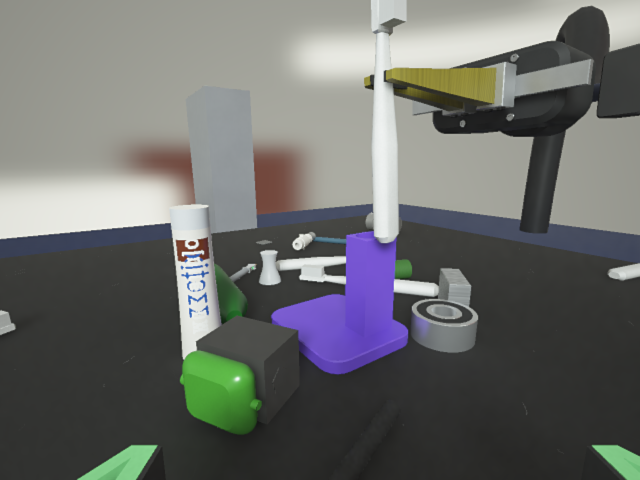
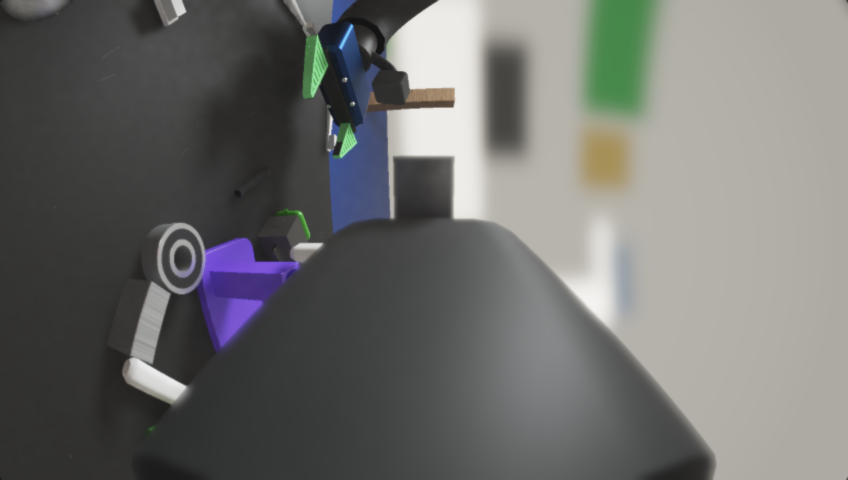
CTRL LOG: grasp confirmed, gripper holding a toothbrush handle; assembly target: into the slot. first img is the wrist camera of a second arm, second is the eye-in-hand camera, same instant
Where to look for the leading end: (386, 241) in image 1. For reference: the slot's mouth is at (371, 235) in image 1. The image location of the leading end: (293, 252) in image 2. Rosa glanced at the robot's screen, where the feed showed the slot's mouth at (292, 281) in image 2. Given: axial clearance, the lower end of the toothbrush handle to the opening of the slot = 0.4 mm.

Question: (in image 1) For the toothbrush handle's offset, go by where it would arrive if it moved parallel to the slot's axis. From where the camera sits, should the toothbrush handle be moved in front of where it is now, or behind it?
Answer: behind
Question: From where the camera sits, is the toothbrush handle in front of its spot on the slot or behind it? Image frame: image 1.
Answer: in front
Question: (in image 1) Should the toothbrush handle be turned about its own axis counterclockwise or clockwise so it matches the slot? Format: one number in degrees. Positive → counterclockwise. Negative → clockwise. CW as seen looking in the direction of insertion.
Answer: -4
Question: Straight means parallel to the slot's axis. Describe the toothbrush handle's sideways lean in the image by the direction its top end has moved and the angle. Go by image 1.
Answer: Left, 3°
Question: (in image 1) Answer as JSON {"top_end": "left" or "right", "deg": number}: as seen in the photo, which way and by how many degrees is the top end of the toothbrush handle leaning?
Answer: {"top_end": "left", "deg": 3}
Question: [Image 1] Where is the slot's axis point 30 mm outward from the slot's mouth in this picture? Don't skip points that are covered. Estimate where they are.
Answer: (372, 186)
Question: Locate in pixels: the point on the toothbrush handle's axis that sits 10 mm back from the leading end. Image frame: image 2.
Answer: (306, 252)
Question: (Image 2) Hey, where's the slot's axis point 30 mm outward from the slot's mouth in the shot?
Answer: (334, 282)
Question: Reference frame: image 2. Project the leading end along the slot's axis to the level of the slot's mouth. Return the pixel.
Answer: (292, 252)
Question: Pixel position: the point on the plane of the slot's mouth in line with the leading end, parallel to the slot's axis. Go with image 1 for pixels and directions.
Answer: (386, 241)
